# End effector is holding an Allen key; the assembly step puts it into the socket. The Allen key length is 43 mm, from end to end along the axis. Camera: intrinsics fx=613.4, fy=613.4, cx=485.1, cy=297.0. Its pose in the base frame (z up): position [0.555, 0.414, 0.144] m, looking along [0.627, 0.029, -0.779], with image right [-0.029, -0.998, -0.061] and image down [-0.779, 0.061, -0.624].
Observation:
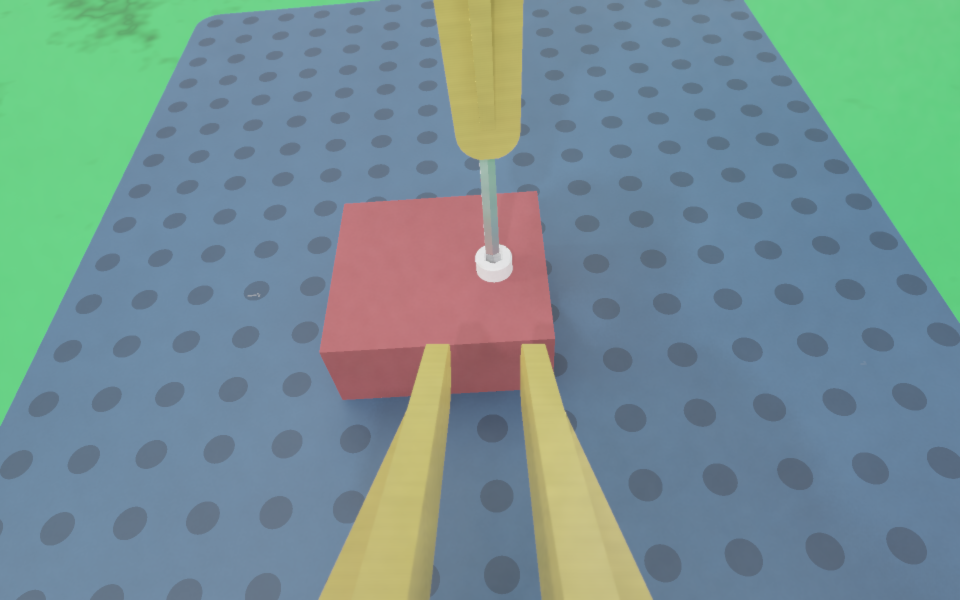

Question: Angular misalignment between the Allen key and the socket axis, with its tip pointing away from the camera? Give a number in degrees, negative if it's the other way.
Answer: -12.9
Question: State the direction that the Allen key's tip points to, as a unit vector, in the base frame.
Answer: [-0.22, 0.01, -0.97]
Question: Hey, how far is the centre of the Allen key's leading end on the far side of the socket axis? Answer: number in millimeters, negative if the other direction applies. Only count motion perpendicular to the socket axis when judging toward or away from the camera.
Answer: -1.3
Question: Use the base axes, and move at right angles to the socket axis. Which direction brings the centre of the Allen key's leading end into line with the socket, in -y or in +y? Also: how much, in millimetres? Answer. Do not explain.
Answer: -y, 0.2 mm
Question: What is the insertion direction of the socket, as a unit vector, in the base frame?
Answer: [0.00, 0.00, -1.00]
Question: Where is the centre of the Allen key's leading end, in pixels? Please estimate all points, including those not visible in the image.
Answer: (492, 251)
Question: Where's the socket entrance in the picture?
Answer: (493, 256)
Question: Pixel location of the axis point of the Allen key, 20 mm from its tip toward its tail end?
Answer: (488, 179)
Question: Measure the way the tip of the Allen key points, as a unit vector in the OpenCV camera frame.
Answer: [0.05, 0.78, 0.62]
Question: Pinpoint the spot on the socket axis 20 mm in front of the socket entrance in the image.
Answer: (489, 197)
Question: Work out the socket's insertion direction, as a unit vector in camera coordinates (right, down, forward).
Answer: [0.06, 0.62, 0.78]
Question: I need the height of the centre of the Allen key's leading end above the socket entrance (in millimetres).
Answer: 3.1 mm
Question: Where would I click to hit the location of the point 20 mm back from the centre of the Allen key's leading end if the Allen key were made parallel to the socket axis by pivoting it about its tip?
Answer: (487, 191)
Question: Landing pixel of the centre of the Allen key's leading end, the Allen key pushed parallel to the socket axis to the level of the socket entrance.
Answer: (492, 259)
